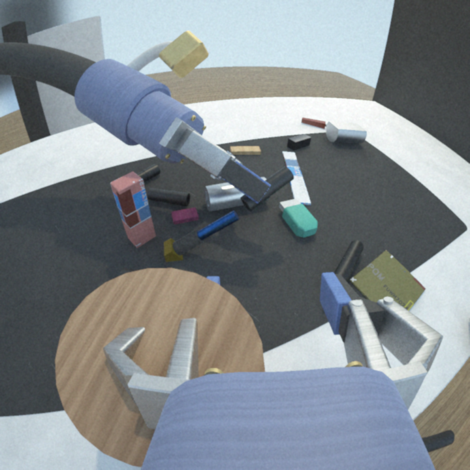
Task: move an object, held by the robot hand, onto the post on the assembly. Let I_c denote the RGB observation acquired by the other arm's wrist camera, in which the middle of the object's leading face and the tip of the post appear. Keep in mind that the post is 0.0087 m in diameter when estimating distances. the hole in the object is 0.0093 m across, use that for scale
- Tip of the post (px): (236, 215)
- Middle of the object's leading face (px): (245, 204)
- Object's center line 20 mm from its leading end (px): (264, 190)
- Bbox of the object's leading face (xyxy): [240, 197, 250, 211]
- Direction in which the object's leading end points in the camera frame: [-0.80, 0.60, -0.08]
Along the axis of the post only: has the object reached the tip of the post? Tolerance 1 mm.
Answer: No
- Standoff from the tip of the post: 10.8 mm
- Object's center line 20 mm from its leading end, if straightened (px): (267, 192)
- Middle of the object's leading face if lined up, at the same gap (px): (247, 208)
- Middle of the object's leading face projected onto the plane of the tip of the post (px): (234, 210)
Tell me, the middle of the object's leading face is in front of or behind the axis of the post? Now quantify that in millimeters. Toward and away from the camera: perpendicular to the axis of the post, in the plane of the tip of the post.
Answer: Can't tell exactly from this view: somewhere between 12.0 mm in front and 5.0 mm behind. I'd look again from closer, or from another side.
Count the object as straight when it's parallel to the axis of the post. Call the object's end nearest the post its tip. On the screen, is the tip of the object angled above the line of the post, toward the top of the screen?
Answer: No
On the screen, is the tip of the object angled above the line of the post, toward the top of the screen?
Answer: No
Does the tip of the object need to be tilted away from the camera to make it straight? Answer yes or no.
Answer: yes
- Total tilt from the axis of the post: 21.0 degrees
